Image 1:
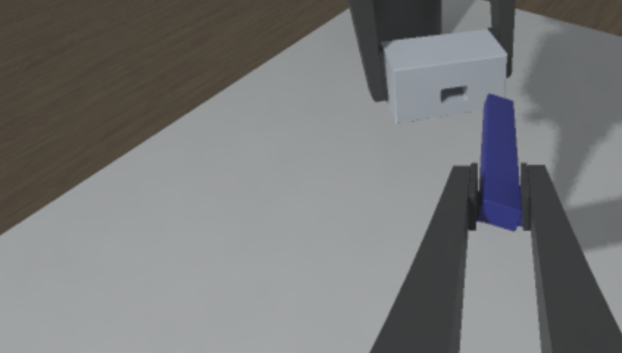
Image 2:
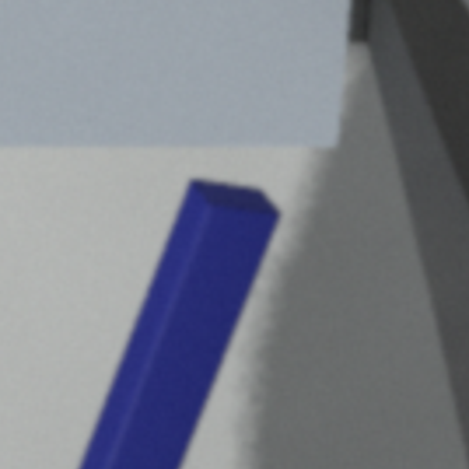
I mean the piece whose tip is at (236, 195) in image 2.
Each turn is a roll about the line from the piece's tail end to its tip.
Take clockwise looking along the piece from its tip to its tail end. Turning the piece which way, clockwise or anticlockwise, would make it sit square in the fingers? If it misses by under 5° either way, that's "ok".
clockwise
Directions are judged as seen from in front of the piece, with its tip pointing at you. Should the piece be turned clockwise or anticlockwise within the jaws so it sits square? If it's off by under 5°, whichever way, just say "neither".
clockwise
